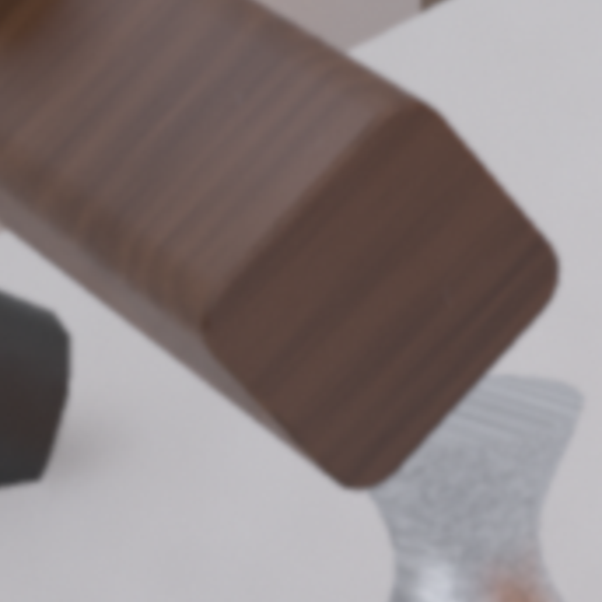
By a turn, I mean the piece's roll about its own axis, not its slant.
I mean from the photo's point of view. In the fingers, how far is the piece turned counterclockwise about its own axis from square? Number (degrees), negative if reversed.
+9
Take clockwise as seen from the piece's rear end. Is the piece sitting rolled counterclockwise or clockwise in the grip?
clockwise
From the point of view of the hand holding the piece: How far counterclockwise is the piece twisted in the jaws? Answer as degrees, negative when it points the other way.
-9
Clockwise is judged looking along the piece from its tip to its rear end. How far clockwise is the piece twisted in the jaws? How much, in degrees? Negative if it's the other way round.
-9
